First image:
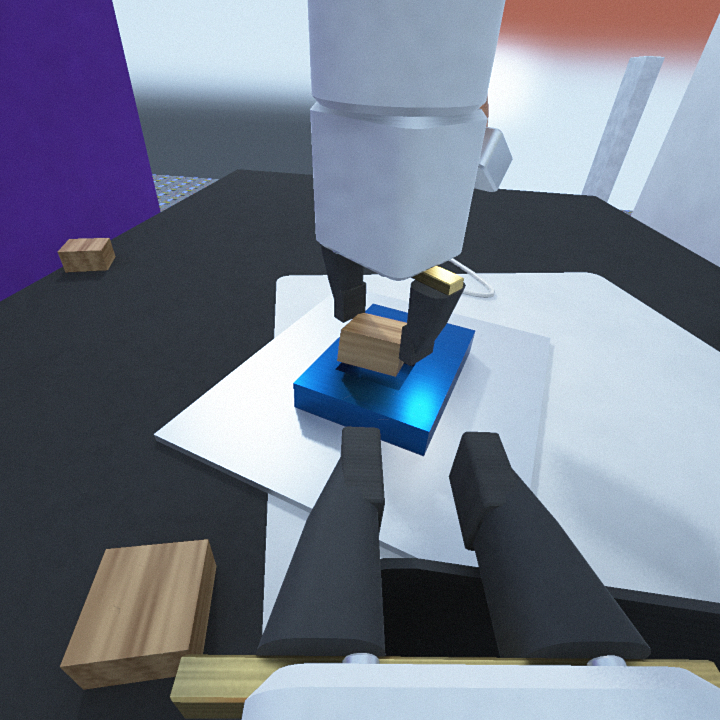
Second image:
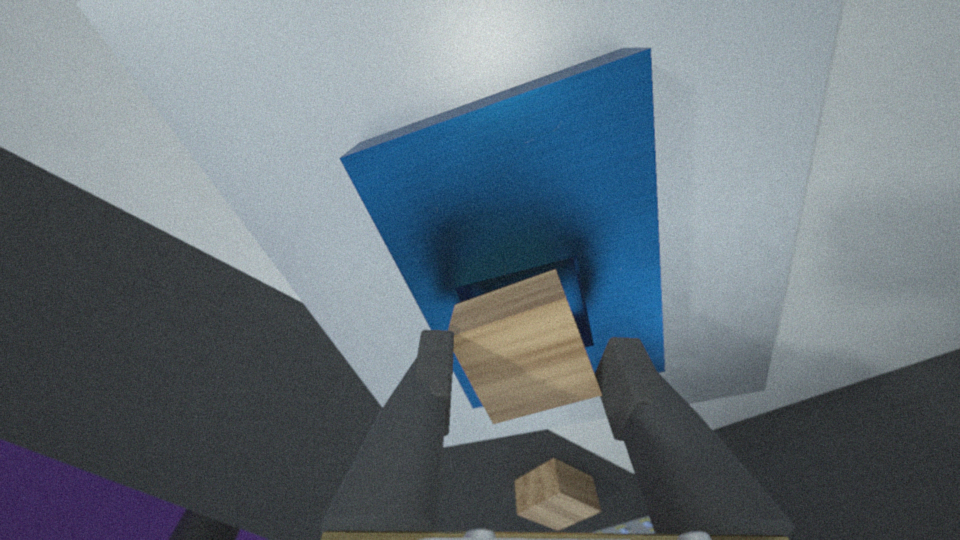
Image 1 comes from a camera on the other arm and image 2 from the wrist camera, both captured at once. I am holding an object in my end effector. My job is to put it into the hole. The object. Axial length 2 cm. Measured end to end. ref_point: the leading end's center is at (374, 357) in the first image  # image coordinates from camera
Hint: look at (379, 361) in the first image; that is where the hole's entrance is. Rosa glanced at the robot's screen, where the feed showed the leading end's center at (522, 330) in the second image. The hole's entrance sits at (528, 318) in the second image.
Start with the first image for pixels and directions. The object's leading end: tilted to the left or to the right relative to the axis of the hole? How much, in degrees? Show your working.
Leading end at (374, 357)
20 mm back along its center line: (379, 327)
If it were straight, that would be at (377, 329)
The difference has a component of 2.0 px to the right
At about 1.69 px/mm, that's 2.0 / 1.69 = 1.2 mm
Its back end leans asin(1.2 / 20) = 3° that way, so its leading end points to the left
So: 3° left

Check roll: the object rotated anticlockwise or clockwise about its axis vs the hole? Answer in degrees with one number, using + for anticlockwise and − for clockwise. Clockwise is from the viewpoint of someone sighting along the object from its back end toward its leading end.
6

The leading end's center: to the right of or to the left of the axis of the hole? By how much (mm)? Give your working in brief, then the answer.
Leading end at (374, 357), hole at (379, 361)
Gap along the axis ≈ 3.6 mm
Pushed straight in, it lands at (374, 361)
Its miss has a component of 5.3 px to the left
Scale that way ≈ 1.6 px/mm
Offset = 5.3 / 1.6 = 3.3 mm
So: 3.3 mm left

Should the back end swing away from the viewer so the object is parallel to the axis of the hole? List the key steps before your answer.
Leading end at (374, 357)
20 mm back along its center line: (379, 327)
If it were straight, that would be at (377, 329)
The difference has a component of 2.9 px away from the viewer
At about 0.86 px/mm, that's 2.9 / 0.86 = 3.4 mm
Its back end leans asin(3.4 / 20) = 10° that way, so its leading end points toward the viewer
So: no

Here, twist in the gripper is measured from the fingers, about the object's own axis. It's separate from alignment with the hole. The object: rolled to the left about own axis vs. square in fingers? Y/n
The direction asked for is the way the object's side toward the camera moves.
no

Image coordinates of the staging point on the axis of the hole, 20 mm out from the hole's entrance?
(382, 334)

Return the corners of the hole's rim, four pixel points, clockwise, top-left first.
(363, 337), (421, 354), (398, 390), (335, 369)

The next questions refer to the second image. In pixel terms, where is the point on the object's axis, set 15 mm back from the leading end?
(524, 356)

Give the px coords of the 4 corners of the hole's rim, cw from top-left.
(454, 287), (576, 255), (594, 345), (489, 367)

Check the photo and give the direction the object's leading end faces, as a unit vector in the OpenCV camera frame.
[0.06, -0.40, 0.92]

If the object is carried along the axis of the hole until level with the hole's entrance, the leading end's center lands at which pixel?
(521, 323)

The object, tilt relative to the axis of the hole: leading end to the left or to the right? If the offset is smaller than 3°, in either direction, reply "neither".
neither

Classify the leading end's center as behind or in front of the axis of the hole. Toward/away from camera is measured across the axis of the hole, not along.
behind

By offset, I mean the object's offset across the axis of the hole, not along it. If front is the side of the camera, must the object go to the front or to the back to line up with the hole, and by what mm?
To the front, 2.1 mm.
